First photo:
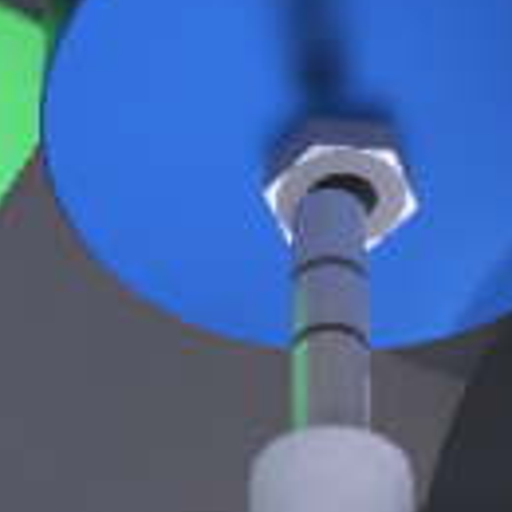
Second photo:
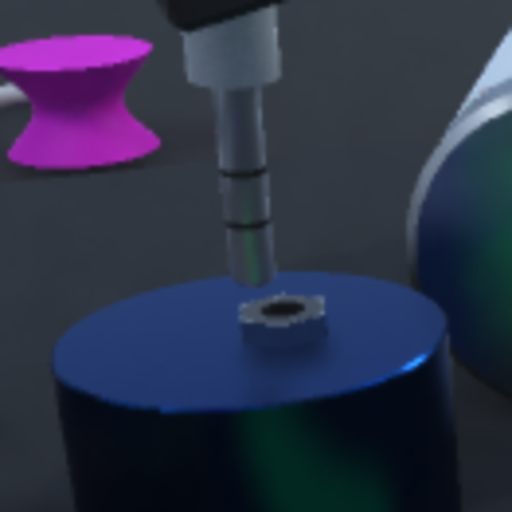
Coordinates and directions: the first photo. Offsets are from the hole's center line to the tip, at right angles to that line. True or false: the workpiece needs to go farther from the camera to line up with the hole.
True

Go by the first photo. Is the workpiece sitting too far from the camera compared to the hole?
No

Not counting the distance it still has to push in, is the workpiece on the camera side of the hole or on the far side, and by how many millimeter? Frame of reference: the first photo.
On the camera side, 3.9 mm.

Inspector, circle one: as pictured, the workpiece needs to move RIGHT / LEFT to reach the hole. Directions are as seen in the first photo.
Right

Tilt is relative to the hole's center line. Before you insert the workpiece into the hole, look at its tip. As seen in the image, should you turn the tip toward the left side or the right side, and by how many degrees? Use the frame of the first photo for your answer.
The left side, 2 degrees

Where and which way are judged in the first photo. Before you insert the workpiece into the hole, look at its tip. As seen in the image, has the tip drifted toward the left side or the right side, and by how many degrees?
The right side, 2 degrees

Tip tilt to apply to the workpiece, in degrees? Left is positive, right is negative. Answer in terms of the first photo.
+2°
